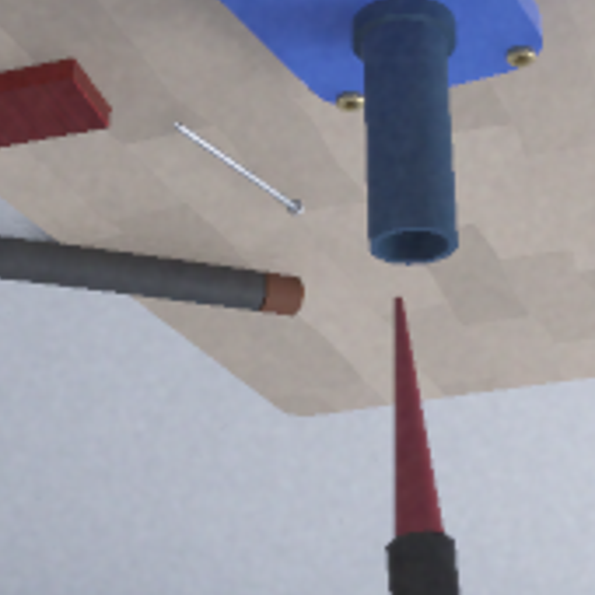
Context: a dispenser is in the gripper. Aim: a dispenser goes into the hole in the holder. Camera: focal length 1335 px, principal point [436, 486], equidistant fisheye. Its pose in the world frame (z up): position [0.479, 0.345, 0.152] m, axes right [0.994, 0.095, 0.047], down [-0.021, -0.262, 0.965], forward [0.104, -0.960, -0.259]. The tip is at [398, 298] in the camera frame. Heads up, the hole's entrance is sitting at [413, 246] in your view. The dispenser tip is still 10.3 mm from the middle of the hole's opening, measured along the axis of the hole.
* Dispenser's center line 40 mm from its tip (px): [420, 542]
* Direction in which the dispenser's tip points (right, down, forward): [-0.09, -0.96, 0.26]
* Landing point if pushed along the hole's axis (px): [395, 240]
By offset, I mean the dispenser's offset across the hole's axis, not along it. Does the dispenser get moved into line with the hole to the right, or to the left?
right
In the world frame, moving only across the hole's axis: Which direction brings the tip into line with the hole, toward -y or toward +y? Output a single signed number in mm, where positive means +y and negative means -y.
-2.3
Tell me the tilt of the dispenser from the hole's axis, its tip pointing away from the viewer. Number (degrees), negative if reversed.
0
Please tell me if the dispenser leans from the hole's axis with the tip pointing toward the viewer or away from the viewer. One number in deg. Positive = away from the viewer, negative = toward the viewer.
0
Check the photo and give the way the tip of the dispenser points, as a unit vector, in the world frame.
[-0.04, -0.01, -1.00]
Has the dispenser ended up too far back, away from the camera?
No
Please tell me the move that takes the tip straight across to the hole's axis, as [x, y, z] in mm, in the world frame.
[3.1, -2.3, 0.0]
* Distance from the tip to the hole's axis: 3.8 mm
